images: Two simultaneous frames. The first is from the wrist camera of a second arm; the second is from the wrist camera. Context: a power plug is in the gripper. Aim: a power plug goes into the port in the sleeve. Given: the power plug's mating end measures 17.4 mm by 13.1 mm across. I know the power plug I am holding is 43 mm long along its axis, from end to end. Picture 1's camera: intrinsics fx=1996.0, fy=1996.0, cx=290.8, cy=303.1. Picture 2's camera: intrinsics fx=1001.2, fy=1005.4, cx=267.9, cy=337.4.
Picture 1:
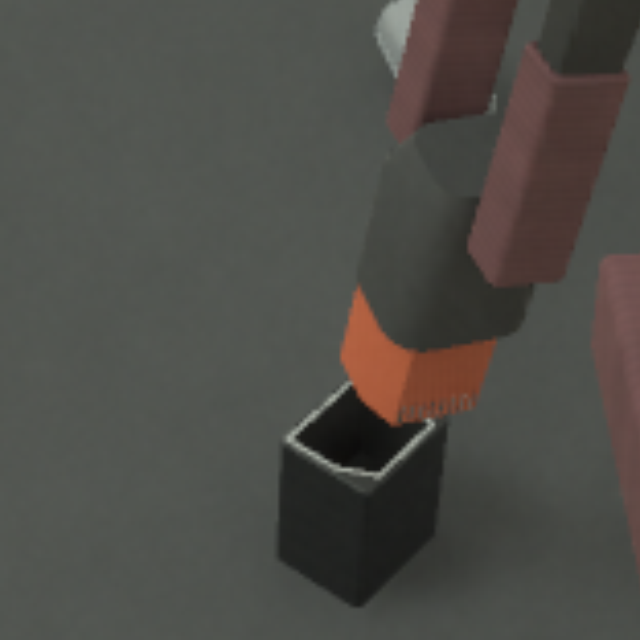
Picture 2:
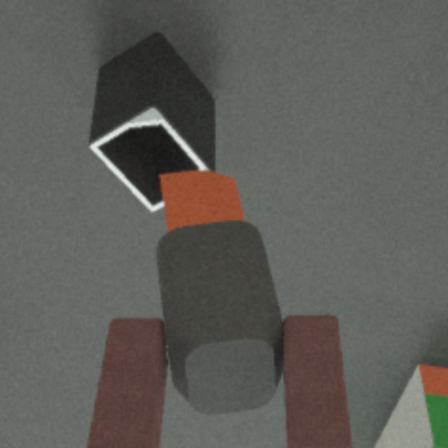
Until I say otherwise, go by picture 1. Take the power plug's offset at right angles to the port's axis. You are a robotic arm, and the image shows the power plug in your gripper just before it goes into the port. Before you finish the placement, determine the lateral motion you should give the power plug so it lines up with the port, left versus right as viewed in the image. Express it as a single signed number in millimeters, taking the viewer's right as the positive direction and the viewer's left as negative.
-6.3 mm
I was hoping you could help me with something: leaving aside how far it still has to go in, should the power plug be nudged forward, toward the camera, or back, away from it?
back
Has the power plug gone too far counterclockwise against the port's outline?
No
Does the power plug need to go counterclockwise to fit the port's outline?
Yes
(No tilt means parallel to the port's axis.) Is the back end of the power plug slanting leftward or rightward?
It slants rightward.
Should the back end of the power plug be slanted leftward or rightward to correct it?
It should be slanted leftward.
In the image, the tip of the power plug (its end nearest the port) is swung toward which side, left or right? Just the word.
left
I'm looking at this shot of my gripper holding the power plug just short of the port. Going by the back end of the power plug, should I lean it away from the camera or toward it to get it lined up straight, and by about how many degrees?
Away from the camera, 4°
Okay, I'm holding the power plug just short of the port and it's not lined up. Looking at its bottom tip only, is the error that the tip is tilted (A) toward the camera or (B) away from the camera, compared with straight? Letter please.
B
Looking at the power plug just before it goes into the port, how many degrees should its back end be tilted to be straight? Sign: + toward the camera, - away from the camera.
-4°
